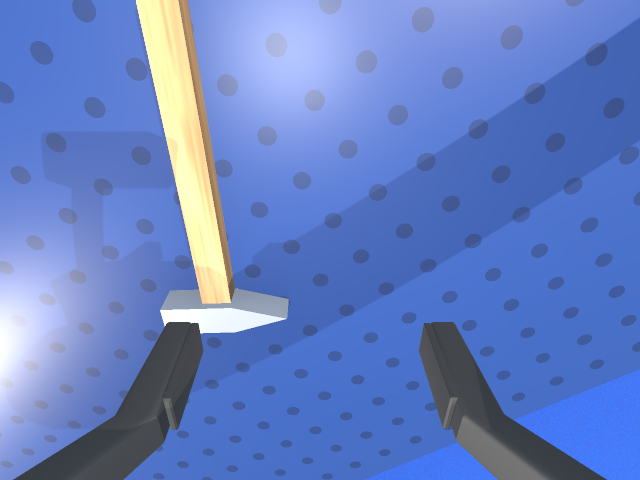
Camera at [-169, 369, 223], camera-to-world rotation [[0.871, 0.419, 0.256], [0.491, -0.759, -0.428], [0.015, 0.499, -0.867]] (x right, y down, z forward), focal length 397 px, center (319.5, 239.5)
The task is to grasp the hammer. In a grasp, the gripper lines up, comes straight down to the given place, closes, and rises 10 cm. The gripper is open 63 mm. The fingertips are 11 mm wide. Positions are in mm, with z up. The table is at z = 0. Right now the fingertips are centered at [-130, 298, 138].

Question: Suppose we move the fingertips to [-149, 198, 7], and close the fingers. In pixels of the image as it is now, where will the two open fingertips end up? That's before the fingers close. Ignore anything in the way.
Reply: [168, 285] and [263, 285]

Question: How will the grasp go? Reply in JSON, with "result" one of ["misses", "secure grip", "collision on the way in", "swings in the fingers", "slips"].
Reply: {"result": "secure grip"}

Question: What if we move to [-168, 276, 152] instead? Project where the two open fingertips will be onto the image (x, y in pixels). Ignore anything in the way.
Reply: [14, 380] and [263, 379]

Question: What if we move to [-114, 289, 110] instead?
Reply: [253, 313] and [424, 313]
